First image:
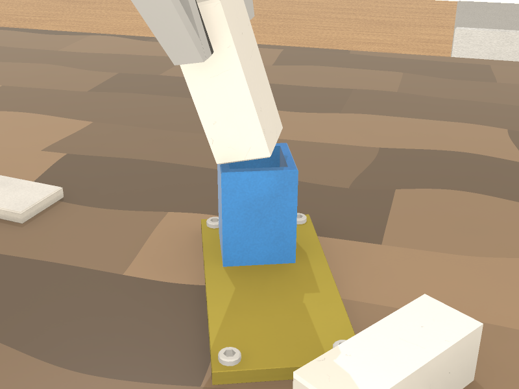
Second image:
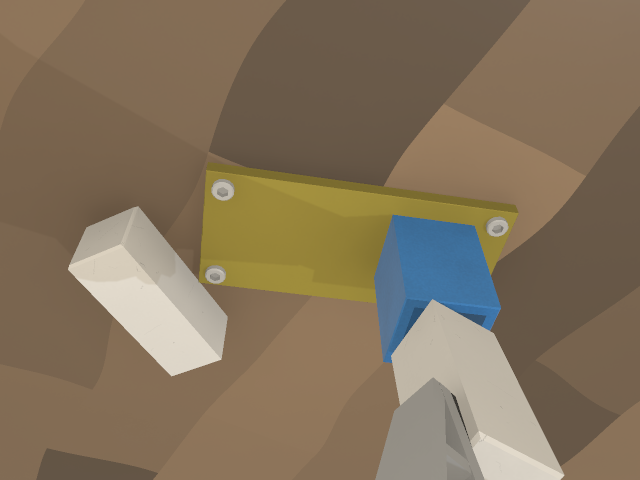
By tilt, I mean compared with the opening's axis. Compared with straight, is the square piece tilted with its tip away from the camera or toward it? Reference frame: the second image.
It's tilted with its tip away from the camera.
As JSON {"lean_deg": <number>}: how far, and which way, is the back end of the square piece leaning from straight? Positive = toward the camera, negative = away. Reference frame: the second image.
{"lean_deg": 17.3}
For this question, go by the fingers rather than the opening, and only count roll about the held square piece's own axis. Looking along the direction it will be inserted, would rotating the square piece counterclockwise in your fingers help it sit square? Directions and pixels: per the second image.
No
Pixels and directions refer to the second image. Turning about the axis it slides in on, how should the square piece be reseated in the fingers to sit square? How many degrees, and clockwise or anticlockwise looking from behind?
12.1 degrees clockwise
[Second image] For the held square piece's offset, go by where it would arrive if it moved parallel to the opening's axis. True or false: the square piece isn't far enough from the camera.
True
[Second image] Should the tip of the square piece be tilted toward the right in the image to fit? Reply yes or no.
yes
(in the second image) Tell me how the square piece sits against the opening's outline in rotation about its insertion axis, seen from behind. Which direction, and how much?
Clockwise, 21.0 degrees
